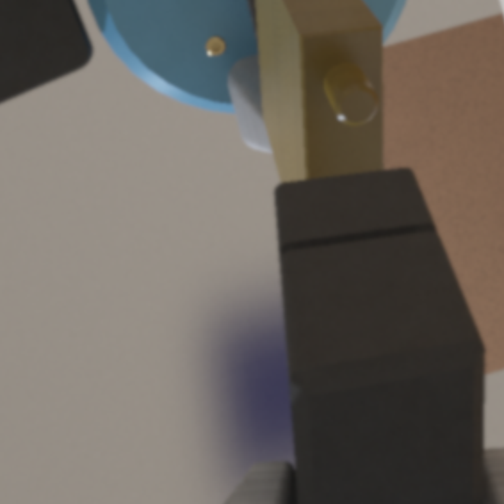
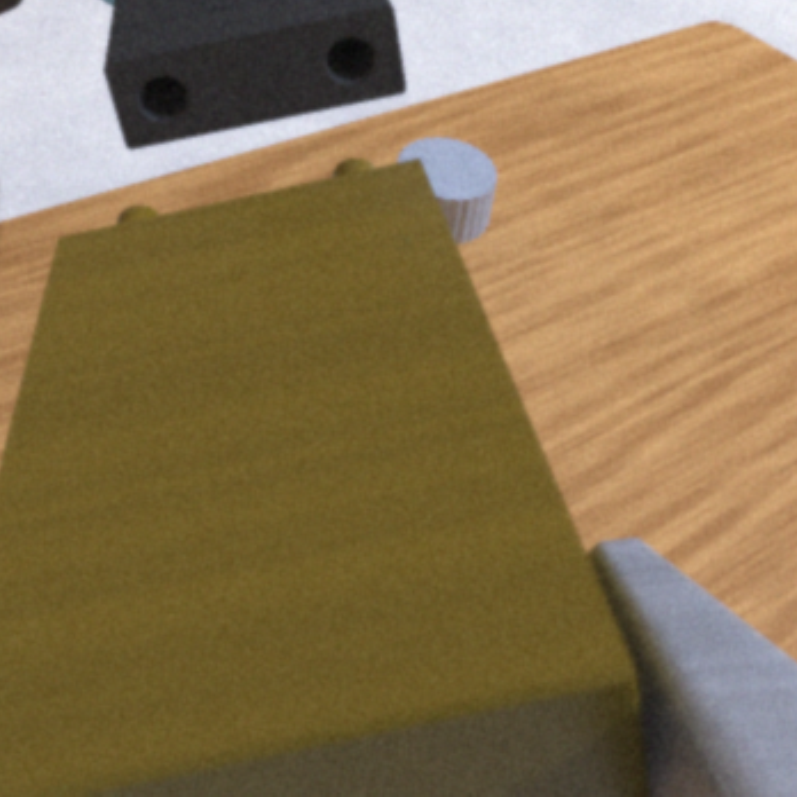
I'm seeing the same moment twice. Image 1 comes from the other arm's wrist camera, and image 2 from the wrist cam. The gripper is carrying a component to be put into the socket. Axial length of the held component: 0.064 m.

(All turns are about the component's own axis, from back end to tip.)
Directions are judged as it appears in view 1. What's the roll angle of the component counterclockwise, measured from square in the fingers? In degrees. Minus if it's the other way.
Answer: -9
